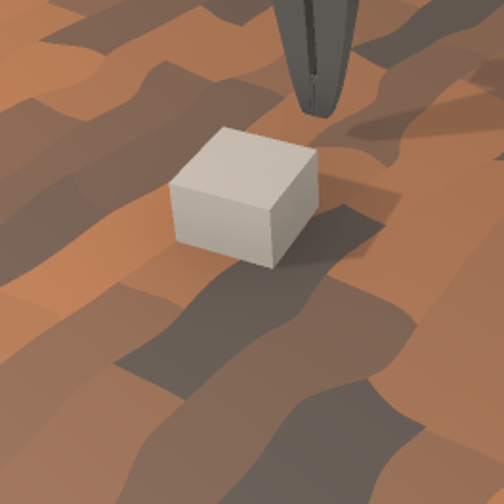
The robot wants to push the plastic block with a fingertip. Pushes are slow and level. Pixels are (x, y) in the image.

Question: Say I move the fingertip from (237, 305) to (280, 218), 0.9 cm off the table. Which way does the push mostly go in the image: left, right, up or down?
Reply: up

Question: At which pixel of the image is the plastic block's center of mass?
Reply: (247, 195)

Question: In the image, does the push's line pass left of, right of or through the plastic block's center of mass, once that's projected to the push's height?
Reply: Right of it

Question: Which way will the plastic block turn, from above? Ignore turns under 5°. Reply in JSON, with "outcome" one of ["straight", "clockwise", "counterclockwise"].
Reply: {"outcome": "counterclockwise"}
